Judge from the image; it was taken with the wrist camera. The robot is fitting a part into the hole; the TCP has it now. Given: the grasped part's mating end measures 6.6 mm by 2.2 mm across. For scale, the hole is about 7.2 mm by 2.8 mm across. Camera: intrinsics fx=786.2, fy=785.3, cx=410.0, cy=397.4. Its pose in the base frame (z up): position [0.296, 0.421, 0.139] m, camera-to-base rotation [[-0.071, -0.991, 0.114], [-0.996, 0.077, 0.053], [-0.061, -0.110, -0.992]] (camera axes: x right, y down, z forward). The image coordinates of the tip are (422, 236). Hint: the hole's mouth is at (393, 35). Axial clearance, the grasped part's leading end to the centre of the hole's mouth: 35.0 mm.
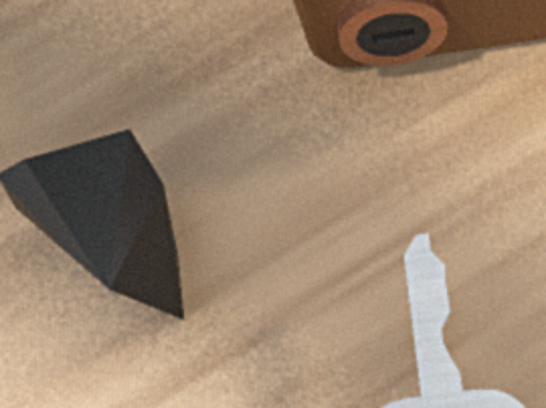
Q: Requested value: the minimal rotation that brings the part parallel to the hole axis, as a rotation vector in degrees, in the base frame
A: [0, 0, 0]
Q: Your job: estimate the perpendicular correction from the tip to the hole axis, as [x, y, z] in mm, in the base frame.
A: [0.0, 0.5, 0.5]
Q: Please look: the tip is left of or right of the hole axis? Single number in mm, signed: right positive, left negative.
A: 0.5
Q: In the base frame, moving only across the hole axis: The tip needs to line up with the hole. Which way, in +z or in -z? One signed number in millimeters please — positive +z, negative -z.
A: 0.5
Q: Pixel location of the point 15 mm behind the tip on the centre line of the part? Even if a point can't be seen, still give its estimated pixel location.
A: (433, 325)
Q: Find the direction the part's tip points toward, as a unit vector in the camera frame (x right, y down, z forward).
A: [-0.12, -0.99, 0.12]
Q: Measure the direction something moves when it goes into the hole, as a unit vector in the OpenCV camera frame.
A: [-0.12, -0.99, 0.12]
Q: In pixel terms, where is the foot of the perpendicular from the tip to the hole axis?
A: (419, 235)
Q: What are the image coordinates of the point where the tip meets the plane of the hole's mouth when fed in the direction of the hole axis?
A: (396, 36)
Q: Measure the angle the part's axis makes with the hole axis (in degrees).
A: 0
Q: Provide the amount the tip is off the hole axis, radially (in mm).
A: 0.7
